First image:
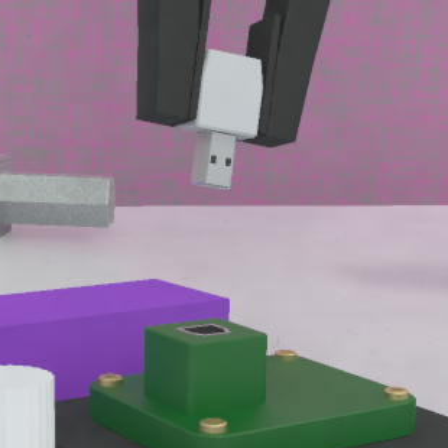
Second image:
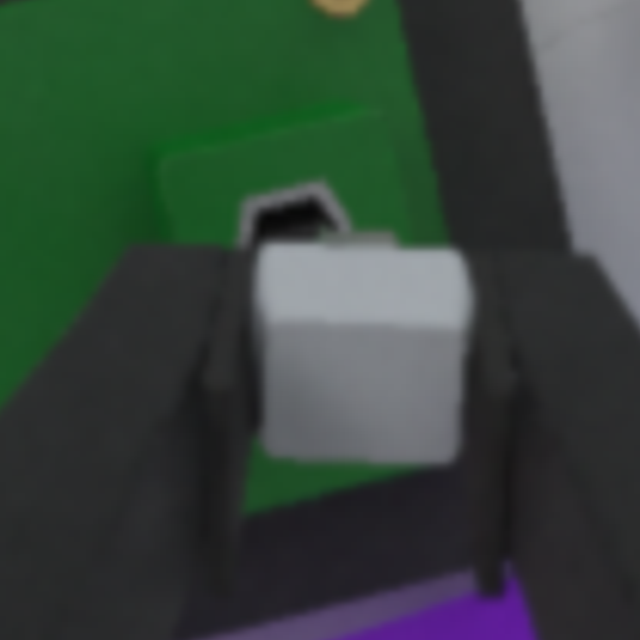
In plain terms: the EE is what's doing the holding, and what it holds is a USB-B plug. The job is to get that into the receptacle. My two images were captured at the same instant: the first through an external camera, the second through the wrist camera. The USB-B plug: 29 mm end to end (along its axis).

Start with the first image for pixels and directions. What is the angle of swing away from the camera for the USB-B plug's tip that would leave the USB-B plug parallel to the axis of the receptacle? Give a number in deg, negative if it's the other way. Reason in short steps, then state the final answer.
If it were straight, the USB-B plug would be seen about 84° from end-on
It's seen about 94° from end-on
Its rear end leans 94 - 84 = 10° away from the camera, so its tip points towards the camera
Answer: 10
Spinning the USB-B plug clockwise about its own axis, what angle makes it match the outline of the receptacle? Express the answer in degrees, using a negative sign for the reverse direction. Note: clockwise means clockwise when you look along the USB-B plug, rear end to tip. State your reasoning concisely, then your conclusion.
Across its tip, its midline runs from (195, 183) to (228, 189)
Matched to the receptacle, that would run from (197, 183) to (226, 189)
So it's rolled about 15° clockwise
Answer: -15
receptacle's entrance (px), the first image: (205, 330)
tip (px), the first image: (212, 186)
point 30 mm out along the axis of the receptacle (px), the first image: (207, 201)
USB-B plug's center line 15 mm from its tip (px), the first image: (220, 120)
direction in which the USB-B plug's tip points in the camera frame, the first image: [-0.13, 0.99, 0.04]
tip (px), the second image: (355, 275)
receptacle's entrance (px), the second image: (295, 242)
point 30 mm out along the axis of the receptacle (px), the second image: (353, 286)
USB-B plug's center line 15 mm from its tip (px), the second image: (358, 330)
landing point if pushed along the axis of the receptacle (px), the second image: (290, 228)
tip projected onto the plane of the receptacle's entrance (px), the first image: (209, 331)
